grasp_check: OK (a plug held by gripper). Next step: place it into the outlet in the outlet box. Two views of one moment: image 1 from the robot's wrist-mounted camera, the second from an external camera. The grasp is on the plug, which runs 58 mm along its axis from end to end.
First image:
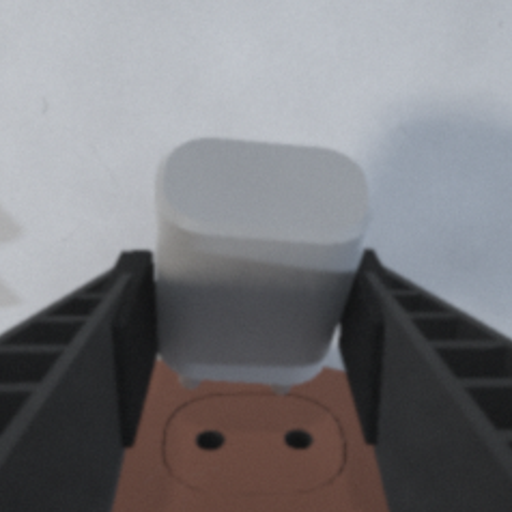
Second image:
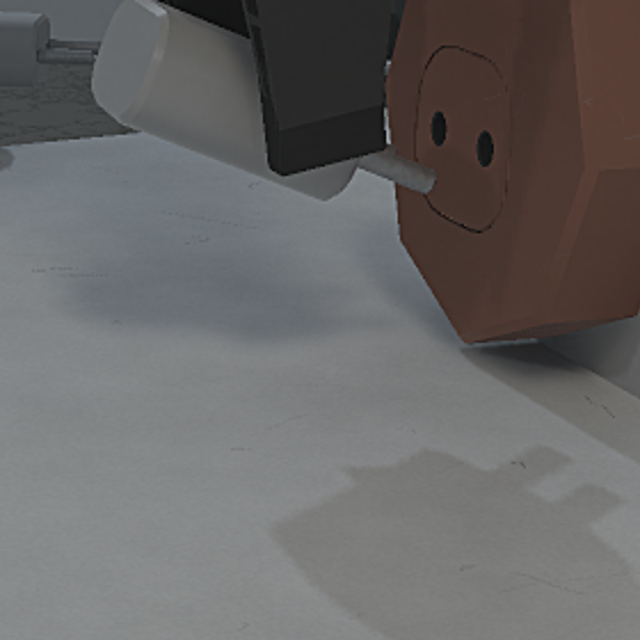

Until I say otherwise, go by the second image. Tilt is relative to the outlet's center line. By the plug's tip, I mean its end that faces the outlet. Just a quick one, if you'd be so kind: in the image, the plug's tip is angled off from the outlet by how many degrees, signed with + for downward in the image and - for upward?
+22°
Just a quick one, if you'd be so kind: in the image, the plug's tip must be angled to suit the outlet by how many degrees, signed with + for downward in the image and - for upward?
-22°
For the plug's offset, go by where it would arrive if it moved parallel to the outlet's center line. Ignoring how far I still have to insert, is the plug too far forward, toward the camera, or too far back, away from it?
It's too far forward.
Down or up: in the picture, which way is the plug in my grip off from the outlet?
down
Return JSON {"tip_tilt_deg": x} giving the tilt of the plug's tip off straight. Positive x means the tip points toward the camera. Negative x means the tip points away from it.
{"tip_tilt_deg": -2}
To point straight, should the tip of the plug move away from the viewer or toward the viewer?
toward
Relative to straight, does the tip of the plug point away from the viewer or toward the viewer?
away
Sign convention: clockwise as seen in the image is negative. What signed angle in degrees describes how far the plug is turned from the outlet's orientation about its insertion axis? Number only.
-2
